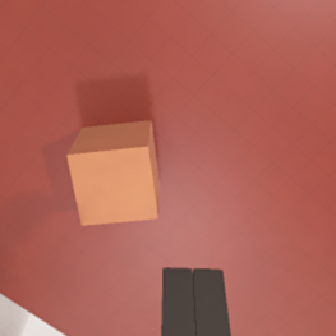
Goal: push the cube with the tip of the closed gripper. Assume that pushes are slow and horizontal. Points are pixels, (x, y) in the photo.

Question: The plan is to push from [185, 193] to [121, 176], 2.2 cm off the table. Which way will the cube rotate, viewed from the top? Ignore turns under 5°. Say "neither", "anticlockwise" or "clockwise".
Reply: clockwise
